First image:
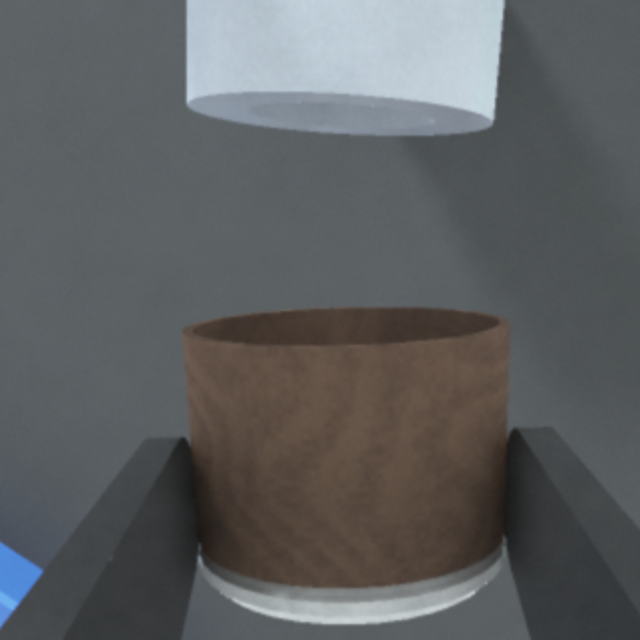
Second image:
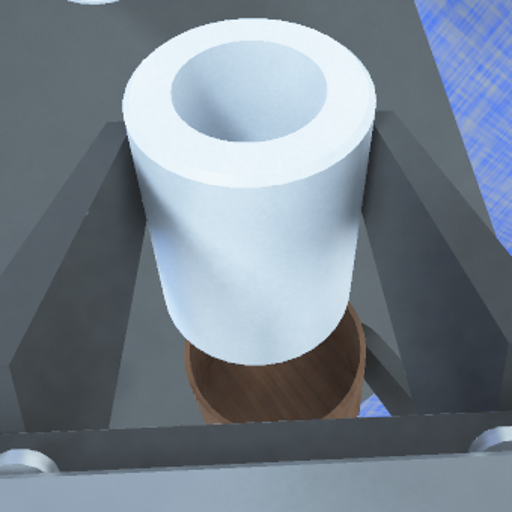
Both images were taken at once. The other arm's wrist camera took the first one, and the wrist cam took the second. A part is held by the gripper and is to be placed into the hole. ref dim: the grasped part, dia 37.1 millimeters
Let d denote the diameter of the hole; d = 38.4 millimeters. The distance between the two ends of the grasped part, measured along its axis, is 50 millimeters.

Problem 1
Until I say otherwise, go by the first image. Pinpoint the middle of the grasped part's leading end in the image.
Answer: x=340, y=116
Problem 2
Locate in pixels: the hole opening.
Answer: x=346, y=323
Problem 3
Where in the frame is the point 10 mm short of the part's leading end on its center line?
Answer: x=344, y=27
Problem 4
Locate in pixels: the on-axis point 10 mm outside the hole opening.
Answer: x=343, y=241
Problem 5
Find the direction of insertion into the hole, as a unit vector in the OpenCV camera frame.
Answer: [0.03, 0.96, 0.28]
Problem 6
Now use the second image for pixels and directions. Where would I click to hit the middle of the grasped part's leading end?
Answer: x=256, y=278
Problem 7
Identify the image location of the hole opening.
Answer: x=274, y=345
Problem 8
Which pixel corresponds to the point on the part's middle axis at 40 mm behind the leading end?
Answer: x=250, y=135
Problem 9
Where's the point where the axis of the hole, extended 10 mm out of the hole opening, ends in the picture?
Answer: x=271, y=325
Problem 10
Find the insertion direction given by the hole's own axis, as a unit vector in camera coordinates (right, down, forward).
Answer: [0.07, 0.64, 0.77]
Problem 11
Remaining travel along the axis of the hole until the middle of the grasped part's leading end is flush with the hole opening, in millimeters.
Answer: 25 mm
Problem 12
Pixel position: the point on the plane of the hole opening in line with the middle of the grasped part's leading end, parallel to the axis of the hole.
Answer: x=265, y=333
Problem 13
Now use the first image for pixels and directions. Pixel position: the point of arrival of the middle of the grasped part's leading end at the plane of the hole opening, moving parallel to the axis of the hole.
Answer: x=346, y=320
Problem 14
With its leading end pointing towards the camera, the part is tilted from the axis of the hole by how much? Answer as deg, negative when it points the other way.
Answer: +1.4
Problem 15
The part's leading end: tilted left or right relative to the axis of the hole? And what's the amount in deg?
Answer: left, 4.6°
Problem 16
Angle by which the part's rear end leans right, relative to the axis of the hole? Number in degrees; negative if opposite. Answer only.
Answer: +4.6
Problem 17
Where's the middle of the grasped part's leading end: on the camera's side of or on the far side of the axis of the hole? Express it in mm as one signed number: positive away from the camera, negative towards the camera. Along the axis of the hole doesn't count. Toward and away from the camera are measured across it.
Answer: +4
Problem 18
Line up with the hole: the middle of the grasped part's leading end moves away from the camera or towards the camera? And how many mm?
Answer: towards, 4 mm
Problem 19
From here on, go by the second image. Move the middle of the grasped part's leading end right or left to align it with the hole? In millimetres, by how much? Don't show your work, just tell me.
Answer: right, 2 mm
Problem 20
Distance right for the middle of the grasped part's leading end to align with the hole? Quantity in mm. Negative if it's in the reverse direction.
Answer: +2
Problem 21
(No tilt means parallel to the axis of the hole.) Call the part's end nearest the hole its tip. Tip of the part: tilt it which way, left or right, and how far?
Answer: 3.4° to the right
